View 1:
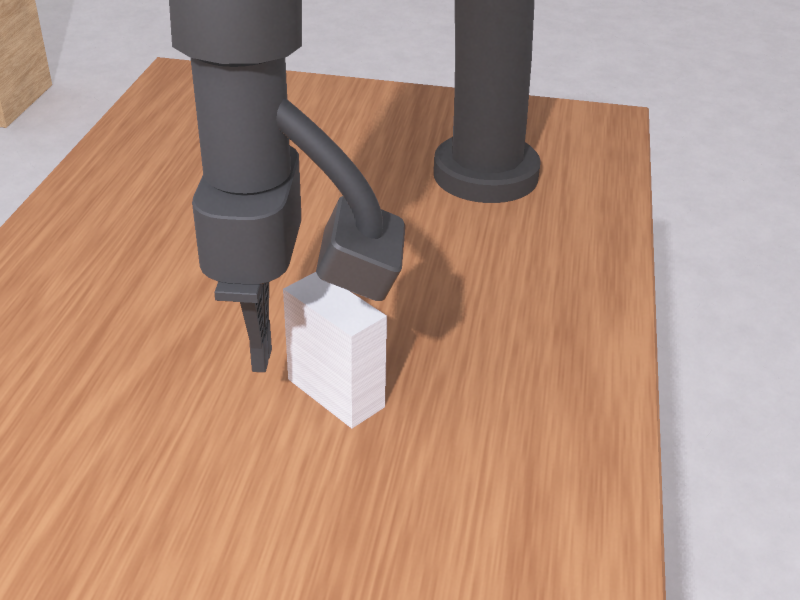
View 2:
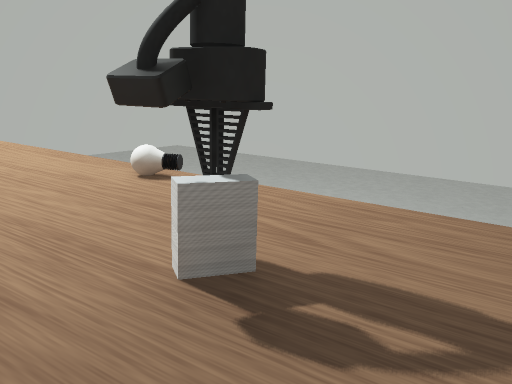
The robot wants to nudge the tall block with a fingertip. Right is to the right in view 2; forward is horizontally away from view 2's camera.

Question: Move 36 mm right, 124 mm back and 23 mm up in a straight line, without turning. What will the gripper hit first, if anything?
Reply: The tall block
